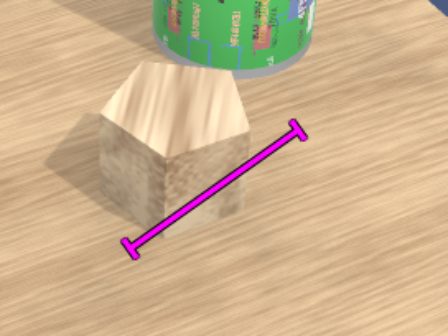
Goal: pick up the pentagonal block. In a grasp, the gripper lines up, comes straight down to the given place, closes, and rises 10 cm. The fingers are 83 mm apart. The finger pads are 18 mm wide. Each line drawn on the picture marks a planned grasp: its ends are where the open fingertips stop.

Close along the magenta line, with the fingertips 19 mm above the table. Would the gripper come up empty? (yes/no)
no
